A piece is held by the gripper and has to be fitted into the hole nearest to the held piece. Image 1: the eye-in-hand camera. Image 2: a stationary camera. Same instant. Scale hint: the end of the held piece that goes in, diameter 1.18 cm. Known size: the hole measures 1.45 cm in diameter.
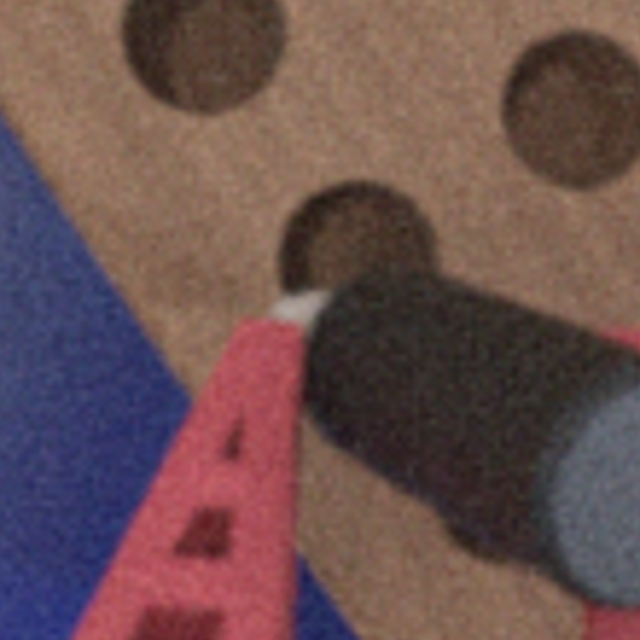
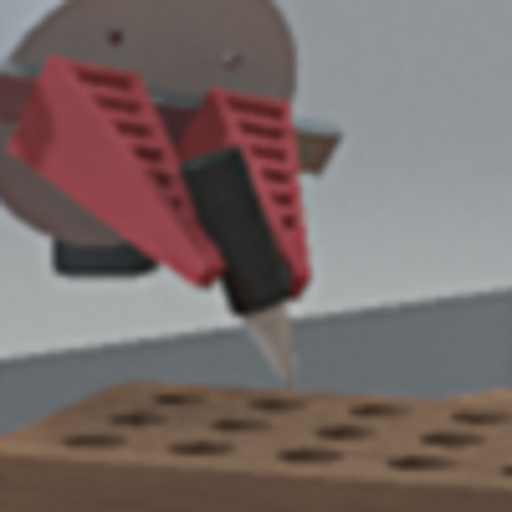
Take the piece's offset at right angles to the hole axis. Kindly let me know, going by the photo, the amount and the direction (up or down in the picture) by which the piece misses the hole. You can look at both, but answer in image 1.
Down, 4.1 mm
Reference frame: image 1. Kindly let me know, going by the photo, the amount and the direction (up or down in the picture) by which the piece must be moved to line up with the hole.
Up, 4.1 mm
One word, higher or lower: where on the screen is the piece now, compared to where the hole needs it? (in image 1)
lower
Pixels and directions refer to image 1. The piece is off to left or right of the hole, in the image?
Left
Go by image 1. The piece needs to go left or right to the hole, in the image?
Right
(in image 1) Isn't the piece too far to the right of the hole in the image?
No
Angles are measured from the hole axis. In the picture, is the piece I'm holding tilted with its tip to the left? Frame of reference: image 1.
Yes
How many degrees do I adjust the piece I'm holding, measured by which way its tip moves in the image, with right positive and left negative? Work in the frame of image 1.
16°
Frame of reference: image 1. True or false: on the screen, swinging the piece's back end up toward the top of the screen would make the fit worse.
False
